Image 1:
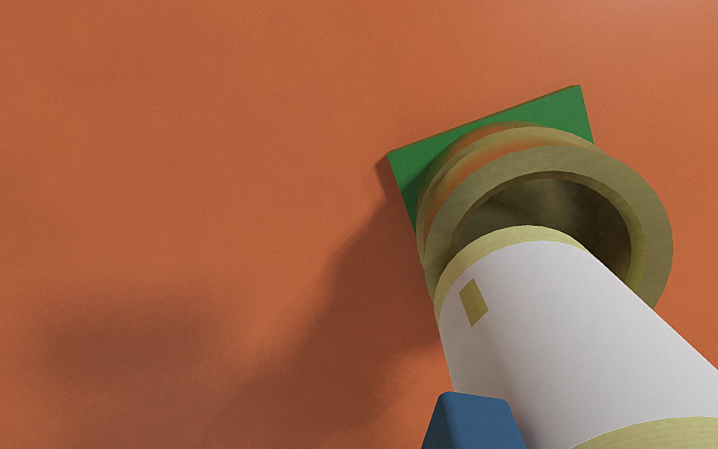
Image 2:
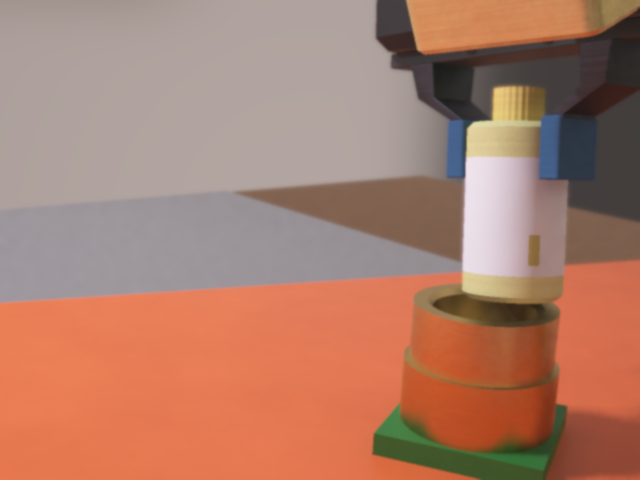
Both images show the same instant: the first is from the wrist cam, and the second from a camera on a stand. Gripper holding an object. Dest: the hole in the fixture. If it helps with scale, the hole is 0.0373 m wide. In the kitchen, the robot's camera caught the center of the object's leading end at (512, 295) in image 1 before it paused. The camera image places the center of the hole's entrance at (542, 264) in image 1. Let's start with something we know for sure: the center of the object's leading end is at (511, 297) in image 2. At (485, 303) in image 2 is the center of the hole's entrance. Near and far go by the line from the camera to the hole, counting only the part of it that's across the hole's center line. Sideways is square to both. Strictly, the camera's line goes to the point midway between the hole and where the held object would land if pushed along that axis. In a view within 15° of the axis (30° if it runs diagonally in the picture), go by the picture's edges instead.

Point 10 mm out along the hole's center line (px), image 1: (556, 283)
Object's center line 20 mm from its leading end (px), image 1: (549, 357)
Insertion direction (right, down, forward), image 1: [0.14, -0.30, 0.95]
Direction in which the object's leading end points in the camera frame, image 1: [0.01, -0.39, 0.92]
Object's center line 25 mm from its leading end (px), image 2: (514, 227)
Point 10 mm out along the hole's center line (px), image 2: (488, 276)
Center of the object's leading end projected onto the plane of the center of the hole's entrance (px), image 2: (511, 304)
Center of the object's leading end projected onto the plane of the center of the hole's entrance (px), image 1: (510, 289)
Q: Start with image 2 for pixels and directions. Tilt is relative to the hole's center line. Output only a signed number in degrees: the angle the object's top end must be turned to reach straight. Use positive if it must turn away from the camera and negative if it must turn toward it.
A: -9
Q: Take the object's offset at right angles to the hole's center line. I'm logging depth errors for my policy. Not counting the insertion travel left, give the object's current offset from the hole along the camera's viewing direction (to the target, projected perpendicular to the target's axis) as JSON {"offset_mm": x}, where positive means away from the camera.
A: {"offset_mm": 2}
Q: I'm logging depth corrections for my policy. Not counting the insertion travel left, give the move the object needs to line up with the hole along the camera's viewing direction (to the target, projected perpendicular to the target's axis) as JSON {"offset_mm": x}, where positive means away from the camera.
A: {"offset_mm": -2}
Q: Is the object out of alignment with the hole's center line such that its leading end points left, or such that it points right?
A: Right
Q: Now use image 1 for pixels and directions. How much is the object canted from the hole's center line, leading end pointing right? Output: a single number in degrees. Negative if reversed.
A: -3
